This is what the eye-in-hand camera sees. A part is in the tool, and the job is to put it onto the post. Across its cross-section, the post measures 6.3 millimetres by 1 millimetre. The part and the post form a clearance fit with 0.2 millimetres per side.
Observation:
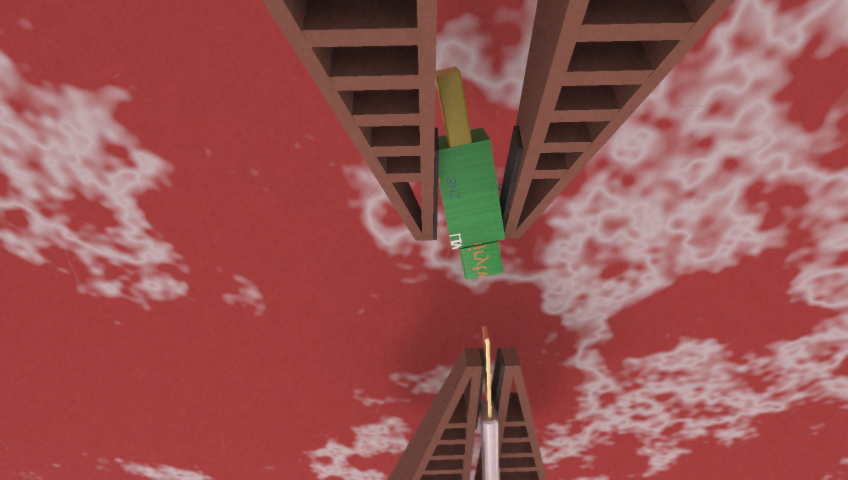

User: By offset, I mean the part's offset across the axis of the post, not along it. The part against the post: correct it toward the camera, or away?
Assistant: toward the camera
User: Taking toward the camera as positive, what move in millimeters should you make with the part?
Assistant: 1.2 mm
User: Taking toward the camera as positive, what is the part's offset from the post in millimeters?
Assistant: -1.2 mm
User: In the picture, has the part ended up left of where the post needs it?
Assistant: Yes
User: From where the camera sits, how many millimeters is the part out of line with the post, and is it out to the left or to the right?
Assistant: 0.7 mm, to the left
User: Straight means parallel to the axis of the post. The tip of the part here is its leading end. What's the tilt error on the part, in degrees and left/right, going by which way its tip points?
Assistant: 7° right
